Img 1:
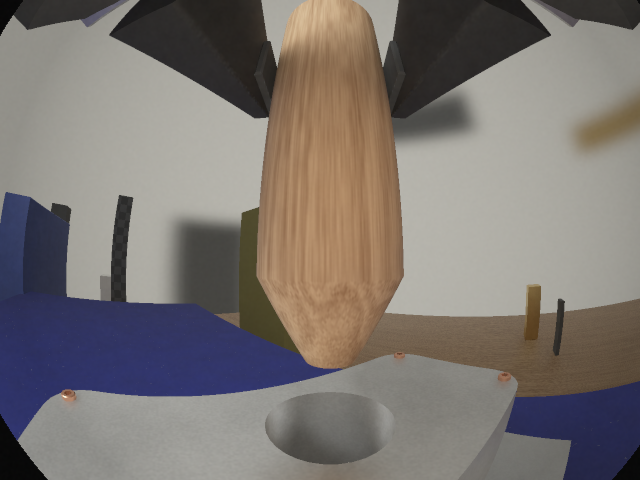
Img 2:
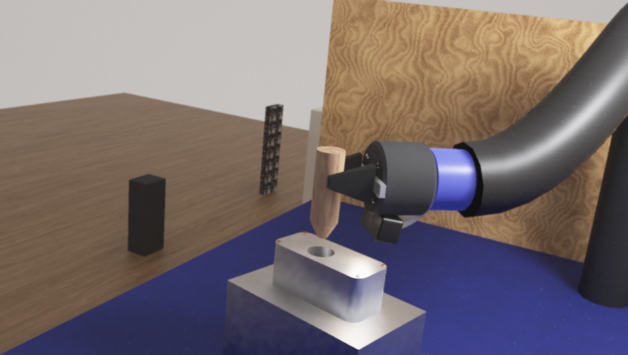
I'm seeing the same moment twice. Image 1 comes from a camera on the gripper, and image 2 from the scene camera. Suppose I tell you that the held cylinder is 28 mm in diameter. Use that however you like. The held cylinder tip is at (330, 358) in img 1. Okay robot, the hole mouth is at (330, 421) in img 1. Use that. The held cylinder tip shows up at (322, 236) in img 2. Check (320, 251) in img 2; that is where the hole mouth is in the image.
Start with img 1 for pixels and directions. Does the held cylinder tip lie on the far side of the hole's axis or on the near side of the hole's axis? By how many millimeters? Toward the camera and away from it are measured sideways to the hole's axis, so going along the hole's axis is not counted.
far side, 0.1 mm

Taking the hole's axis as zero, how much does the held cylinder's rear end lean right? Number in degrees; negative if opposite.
0
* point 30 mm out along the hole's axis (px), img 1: (330, 293)
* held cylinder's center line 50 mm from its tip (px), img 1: (330, 126)
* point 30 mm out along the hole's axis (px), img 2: (323, 223)
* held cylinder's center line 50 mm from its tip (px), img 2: (327, 189)
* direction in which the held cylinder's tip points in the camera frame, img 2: [-0.09, 0.96, 0.28]
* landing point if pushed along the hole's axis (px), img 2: (320, 251)
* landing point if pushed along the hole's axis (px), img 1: (330, 421)
